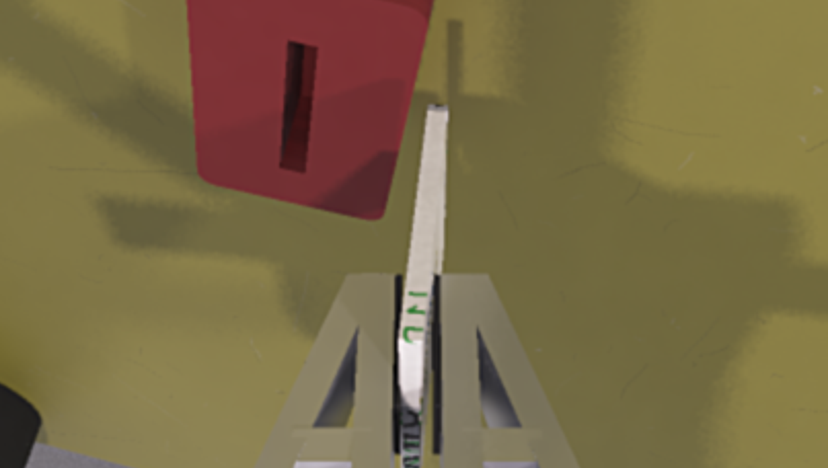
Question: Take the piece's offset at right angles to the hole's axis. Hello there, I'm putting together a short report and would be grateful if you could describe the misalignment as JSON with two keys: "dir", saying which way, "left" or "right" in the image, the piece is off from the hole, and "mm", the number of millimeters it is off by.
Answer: {"dir": "right", "mm": 18}

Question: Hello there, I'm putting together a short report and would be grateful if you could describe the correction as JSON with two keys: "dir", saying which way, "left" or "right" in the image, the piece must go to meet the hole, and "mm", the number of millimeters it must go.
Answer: {"dir": "left", "mm": 18}

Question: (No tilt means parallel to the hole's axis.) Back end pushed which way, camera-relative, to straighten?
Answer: Away from the camera.

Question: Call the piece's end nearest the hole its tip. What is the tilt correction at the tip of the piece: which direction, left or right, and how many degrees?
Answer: Right, 3°

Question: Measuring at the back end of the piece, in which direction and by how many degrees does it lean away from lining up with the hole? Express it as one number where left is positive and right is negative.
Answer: -3°

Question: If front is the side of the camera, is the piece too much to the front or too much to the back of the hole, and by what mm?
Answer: Too much to the front, 5 mm.

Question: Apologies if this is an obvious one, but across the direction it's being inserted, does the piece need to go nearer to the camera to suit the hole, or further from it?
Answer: further

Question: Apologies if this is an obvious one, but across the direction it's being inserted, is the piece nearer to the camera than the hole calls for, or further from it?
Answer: nearer

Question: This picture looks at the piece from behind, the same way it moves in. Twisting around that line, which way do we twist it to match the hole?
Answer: Clockwise.

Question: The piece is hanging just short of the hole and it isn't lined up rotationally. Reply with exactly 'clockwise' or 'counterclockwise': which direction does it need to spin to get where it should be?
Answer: clockwise
